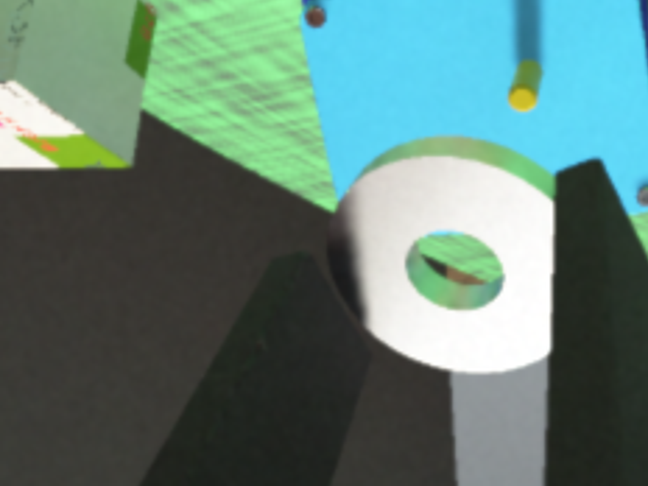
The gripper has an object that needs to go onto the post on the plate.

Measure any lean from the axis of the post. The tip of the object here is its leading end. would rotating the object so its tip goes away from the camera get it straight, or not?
yes
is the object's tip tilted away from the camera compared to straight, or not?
no
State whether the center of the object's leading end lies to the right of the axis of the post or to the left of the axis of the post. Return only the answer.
Left
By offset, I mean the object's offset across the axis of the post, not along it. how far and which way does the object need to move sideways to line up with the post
2.8 mm right
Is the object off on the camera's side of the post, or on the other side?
the camera's side
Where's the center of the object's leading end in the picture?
[464, 246]
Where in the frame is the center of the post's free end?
[522, 99]
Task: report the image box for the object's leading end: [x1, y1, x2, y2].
[343, 134, 593, 343]
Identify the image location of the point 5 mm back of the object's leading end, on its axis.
[457, 263]
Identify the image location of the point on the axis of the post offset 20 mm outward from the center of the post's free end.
[515, 126]
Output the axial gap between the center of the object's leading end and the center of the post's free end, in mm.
88.3
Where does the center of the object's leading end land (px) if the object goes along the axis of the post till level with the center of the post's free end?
[515, 81]
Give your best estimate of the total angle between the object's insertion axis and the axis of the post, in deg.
6
